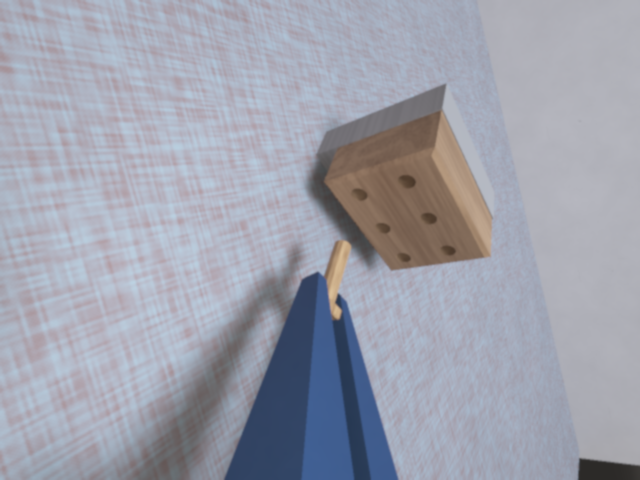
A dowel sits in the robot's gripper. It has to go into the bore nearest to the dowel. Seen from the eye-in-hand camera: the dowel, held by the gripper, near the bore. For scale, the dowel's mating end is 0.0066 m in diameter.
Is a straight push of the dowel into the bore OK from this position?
Yes. It's lined up and straight, so guide it straight in.
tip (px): (342, 245)
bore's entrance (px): (359, 194)
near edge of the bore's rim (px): (361, 189)
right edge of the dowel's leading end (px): (351, 248)
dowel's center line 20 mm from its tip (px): (329, 288)
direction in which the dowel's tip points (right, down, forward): [0.27, -0.75, 0.60]
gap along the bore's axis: 28.3 mm
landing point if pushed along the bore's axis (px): (359, 194)
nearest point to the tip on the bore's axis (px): (343, 245)
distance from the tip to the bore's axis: 0.1 mm
